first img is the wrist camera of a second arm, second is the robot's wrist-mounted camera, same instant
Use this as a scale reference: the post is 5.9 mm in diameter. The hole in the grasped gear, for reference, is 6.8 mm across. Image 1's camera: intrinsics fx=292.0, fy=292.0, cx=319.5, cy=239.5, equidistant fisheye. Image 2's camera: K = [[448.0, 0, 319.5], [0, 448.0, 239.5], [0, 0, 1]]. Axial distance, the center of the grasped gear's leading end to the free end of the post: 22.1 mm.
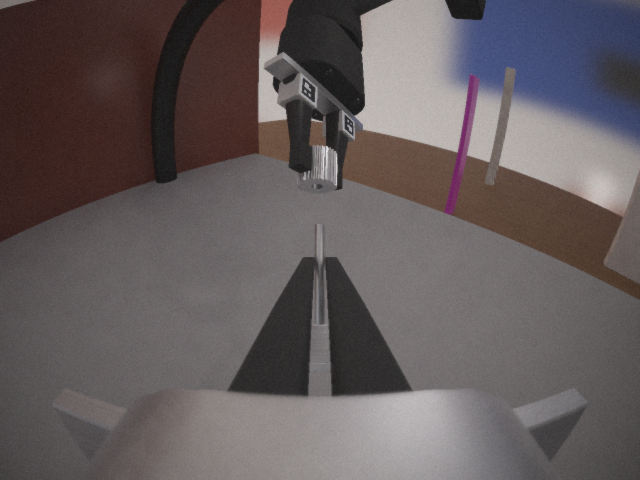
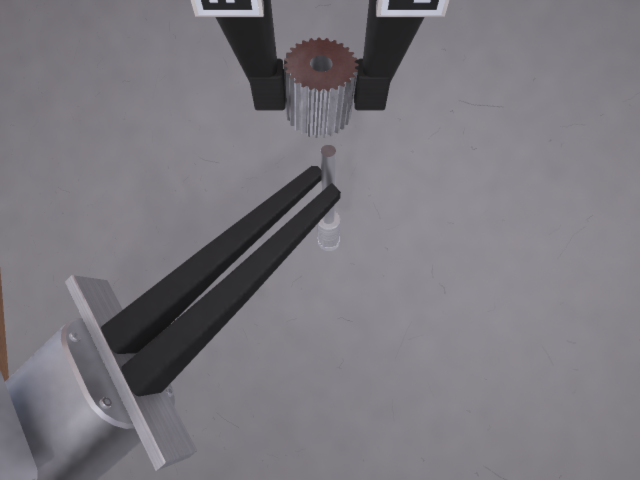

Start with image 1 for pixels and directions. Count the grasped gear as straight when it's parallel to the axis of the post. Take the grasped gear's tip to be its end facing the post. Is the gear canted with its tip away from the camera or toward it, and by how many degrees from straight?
Tip toward the camera, 3°
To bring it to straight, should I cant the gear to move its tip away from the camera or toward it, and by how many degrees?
Tip away from the camera, 3°
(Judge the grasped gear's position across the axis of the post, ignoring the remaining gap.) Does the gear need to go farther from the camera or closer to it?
Farther from the camera, by 2.9 mm.
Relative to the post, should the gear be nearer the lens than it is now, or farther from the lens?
Farther
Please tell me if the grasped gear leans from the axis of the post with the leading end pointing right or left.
left
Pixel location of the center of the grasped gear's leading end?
(317, 186)
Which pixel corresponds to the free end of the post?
(320, 225)
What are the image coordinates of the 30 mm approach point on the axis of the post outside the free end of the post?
(320, 175)
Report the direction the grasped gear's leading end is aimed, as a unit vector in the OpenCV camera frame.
[-0.04, 0.97, -0.23]
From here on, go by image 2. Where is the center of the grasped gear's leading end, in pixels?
(318, 111)
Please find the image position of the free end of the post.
(328, 150)
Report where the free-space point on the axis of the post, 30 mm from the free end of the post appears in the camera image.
(327, 94)
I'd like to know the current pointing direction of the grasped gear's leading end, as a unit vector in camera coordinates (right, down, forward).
[-0.04, 0.45, 0.89]
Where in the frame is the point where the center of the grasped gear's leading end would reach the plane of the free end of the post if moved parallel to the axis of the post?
(319, 151)
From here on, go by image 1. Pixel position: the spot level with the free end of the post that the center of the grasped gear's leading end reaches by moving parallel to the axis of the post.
(317, 224)
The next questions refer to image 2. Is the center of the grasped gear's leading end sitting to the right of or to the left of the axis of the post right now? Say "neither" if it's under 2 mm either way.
left
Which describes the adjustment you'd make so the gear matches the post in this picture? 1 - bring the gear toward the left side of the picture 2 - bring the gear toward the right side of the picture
2
